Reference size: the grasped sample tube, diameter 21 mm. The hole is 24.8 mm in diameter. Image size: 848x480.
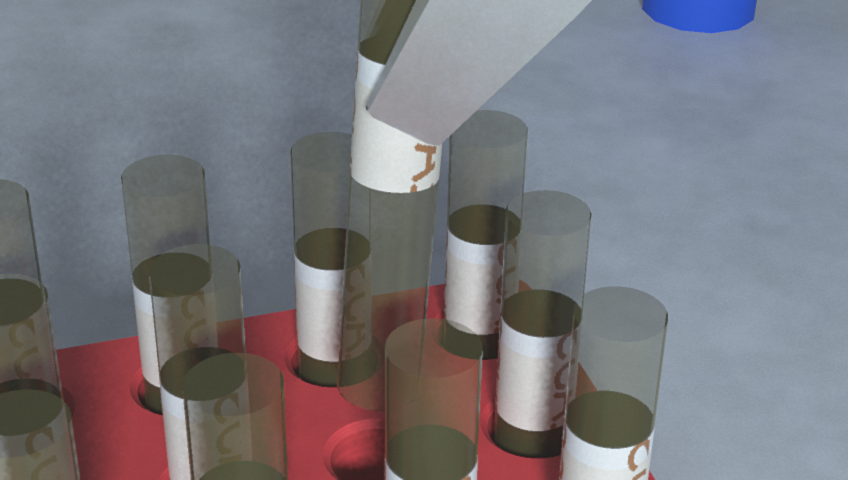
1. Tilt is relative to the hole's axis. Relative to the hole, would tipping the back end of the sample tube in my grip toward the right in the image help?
No
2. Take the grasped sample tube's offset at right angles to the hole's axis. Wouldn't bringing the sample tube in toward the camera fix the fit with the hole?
No
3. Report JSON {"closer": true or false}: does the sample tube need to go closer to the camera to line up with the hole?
{"closer": false}
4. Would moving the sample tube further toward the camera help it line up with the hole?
No
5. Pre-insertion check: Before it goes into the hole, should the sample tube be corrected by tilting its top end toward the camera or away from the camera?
Its top end should be tilted 5.4° toward the camera.
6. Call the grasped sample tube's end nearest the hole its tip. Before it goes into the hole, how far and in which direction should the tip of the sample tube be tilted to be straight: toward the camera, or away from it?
5.4° away from the camera
